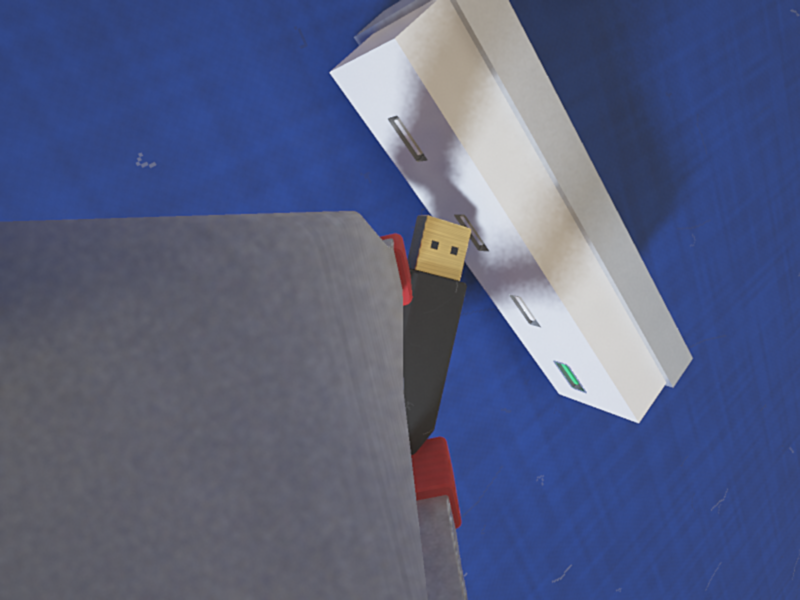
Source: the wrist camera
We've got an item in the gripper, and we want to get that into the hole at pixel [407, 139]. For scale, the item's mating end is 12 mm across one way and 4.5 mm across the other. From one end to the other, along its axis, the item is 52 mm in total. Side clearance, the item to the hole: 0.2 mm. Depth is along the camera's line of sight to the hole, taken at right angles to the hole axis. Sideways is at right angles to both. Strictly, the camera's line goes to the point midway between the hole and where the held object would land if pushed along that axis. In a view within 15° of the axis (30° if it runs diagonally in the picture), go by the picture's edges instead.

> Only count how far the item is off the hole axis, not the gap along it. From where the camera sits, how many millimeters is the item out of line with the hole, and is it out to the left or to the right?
18.7 mm, to the right
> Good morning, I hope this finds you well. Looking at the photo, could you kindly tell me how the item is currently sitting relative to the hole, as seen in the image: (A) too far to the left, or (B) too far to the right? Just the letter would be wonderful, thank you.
B
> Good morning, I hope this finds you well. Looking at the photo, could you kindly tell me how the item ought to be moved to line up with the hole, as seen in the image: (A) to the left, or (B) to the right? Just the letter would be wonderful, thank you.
A
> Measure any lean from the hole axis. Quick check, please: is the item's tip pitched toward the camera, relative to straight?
Yes
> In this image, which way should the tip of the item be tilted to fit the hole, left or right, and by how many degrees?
Right, 31 degrees
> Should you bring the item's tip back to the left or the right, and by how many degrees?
The right, 31°
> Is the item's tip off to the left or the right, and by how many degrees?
The left, 31°
